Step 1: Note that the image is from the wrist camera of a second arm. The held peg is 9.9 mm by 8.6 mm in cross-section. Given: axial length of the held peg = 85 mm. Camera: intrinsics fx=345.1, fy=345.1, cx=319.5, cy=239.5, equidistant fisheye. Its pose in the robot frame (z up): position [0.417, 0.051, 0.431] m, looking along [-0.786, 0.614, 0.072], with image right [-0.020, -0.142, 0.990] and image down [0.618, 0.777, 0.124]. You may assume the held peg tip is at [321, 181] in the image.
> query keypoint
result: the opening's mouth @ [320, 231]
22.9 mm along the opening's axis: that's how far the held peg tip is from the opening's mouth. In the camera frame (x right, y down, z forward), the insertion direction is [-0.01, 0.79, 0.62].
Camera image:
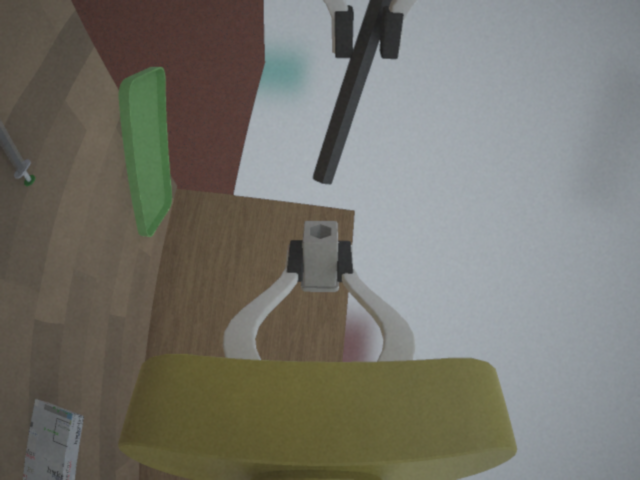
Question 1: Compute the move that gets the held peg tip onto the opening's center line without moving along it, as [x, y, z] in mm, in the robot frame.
[6.0, 0.0, -0.2]
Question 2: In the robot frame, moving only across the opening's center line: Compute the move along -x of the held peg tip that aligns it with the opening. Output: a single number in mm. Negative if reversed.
-6
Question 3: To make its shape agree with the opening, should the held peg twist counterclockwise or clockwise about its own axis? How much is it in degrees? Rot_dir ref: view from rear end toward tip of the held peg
0°
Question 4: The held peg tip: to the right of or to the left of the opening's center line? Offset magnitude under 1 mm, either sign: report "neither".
neither
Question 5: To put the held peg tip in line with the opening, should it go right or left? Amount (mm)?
0 mm
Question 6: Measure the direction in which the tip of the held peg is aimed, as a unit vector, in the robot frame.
[0.21, 0.97, -0.15]
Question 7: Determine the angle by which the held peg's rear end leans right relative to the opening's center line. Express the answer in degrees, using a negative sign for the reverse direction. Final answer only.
16
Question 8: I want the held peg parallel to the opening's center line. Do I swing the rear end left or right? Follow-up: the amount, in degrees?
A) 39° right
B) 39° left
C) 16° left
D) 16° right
C
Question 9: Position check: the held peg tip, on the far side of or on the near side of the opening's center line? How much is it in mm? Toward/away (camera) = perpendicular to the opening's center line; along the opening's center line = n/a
far side, 6 mm
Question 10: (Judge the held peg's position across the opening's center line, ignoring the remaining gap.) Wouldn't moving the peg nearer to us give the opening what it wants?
Yes
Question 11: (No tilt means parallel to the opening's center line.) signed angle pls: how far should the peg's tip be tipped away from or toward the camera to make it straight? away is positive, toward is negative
+13°
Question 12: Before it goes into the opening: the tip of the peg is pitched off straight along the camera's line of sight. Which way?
Toward the lens
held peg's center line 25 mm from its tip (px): [339, 126]
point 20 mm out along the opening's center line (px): [321, 193]
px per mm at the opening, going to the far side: 1.3
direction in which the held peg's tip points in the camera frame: [-0.29, 0.86, 0.42]
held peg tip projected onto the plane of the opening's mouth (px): [321, 223]
